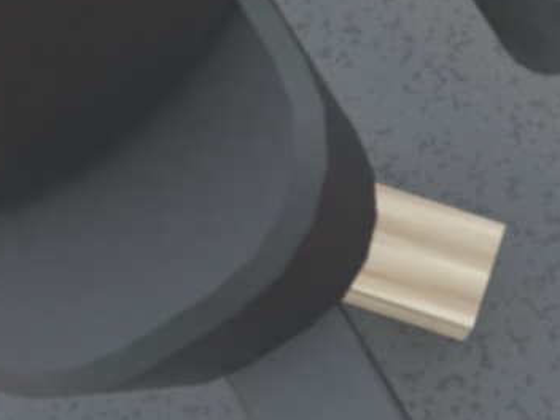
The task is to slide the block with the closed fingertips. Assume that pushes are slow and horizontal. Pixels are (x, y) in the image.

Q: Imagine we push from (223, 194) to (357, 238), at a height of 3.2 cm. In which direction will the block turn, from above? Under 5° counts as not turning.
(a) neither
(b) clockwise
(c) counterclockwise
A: a
